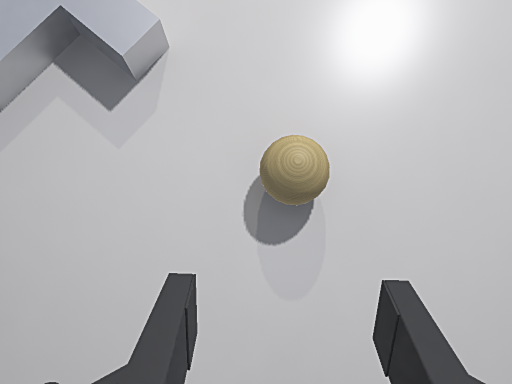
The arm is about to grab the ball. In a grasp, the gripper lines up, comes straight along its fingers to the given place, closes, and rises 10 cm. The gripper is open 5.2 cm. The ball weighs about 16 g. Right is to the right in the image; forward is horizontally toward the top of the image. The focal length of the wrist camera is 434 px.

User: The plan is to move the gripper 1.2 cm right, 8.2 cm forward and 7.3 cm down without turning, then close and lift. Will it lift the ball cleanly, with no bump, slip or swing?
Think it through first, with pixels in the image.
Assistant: Open fingertips: (244, 126) and (350, 129)
Their height above the table: 3.8 cm
Way in: clear.
The fingers overlap it by 0.5 cm from their tips.
They meet a corner or a slope.
That's too steep for friction to hold.
Answer: No

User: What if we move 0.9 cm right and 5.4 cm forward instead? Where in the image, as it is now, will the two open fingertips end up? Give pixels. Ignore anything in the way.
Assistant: (230, 126) and (395, 132)

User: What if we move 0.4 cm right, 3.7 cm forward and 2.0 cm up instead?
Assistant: (204, 162) and (403, 168)

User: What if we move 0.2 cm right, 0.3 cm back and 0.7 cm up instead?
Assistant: (200, 315) and (392, 321)

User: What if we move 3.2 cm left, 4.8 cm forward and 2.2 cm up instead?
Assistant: (69, 119) and (268, 125)

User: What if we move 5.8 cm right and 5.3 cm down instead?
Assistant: (354, 298) and (481, 302)

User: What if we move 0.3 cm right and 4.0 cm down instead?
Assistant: (217, 299) and (354, 304)

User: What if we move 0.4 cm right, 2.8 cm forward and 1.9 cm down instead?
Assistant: (217, 219) and (368, 223)
